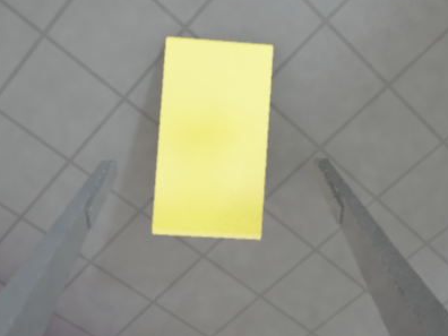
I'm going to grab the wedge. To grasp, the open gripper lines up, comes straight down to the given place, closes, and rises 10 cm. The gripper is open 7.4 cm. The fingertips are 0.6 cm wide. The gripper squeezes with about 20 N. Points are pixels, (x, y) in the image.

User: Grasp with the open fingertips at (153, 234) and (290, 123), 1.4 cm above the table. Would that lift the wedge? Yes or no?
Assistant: No
